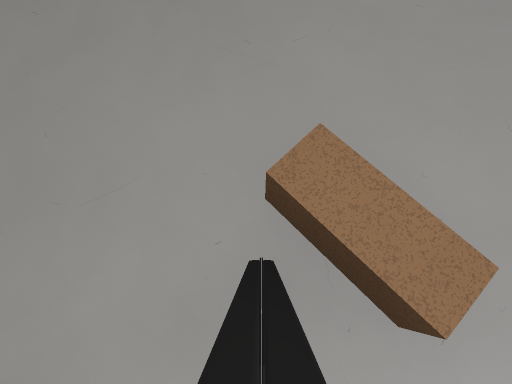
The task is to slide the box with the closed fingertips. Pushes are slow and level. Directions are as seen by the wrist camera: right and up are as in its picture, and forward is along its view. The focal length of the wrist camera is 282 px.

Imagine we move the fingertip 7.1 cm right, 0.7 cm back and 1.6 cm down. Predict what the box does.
It slides, and turns counterclockwise by about 15° (seen from above).

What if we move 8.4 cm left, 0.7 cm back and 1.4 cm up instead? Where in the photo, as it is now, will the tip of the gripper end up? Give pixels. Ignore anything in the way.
[47, 240]

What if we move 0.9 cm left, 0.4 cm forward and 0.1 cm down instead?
[239, 271]

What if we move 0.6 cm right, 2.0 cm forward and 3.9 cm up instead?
[271, 178]
